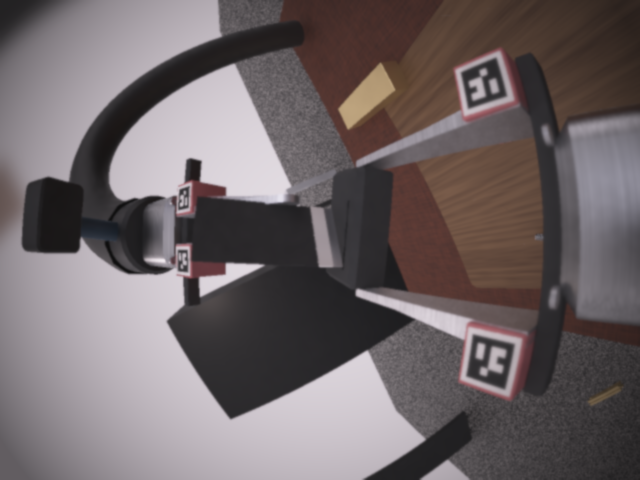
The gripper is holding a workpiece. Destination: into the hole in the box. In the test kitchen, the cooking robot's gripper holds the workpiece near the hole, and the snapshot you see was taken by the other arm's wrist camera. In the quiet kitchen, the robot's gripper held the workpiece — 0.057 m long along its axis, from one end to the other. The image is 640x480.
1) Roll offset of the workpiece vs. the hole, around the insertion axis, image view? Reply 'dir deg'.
ccw 36
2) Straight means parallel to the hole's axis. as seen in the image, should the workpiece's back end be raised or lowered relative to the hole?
it should be lowered.
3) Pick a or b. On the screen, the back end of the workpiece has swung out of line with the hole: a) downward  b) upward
b
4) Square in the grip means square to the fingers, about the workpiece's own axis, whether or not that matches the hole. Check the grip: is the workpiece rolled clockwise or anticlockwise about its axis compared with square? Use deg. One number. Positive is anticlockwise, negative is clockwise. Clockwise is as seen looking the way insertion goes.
27
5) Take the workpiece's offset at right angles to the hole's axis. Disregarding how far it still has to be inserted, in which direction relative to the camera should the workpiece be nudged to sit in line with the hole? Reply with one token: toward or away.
toward
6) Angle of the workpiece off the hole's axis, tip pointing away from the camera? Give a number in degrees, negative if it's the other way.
1
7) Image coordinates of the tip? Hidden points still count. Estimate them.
x=336, y=236
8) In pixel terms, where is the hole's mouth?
x=345, y=235
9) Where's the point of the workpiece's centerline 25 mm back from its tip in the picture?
x=277, y=232
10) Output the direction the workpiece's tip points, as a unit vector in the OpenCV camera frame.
[0.92, 0.06, 0.39]
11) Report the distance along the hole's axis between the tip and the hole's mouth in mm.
2.1 mm
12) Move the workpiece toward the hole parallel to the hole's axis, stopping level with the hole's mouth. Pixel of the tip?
x=341, y=236
